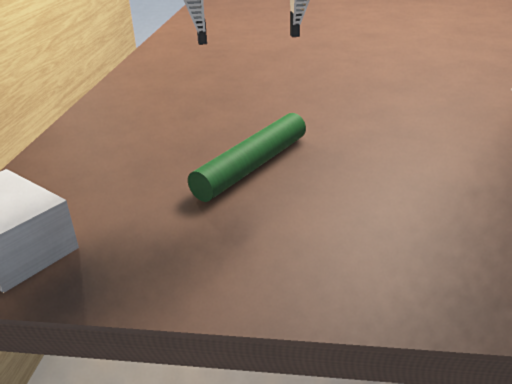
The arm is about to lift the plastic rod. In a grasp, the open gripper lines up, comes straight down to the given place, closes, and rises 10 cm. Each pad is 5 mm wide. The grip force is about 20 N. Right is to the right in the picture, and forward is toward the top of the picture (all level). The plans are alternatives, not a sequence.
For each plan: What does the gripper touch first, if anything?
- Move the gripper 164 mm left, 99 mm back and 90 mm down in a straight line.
The block
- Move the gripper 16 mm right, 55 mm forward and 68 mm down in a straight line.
Nothing
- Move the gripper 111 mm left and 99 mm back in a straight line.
Nothing
